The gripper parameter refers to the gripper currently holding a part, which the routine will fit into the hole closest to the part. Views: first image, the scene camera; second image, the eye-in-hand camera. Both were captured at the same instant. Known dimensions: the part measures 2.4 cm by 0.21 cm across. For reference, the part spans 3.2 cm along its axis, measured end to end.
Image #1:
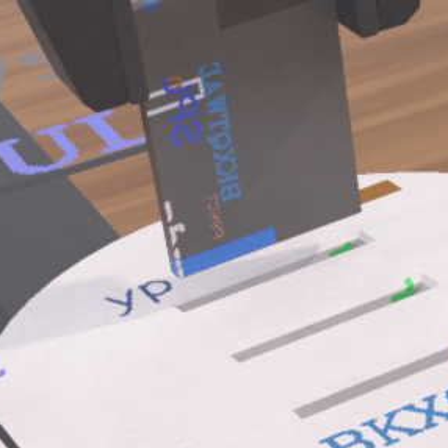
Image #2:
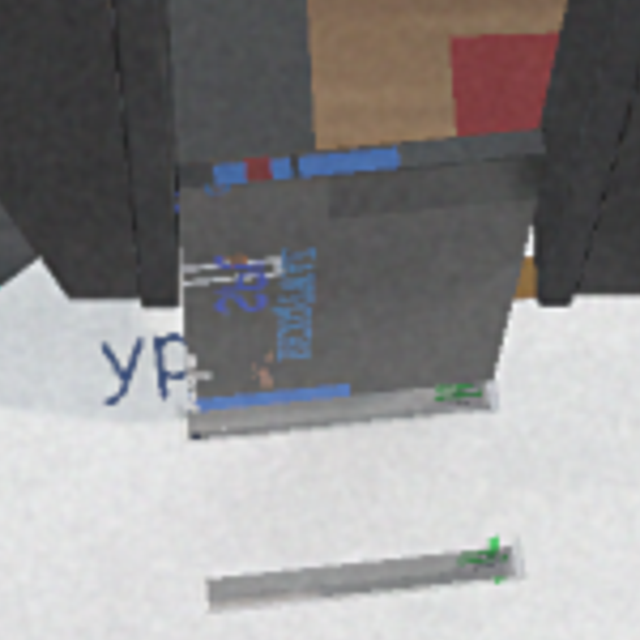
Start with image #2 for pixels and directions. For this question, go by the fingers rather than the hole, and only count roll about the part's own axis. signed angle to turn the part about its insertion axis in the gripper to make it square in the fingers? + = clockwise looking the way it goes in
+6°
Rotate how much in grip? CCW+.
-6°
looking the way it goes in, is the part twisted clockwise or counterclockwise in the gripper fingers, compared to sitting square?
counterclockwise
